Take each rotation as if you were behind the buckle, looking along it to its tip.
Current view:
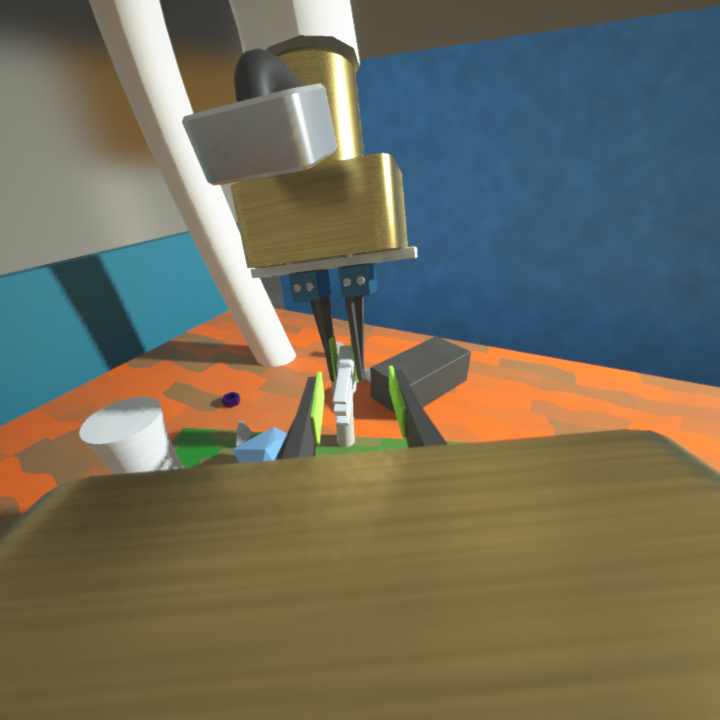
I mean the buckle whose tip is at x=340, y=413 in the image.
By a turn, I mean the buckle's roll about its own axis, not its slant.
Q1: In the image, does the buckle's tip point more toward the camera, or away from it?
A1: toward

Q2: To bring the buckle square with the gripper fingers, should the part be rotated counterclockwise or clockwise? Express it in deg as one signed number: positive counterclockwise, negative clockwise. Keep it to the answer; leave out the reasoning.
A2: -10

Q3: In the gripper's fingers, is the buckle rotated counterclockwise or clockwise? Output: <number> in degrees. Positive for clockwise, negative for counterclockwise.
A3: -10
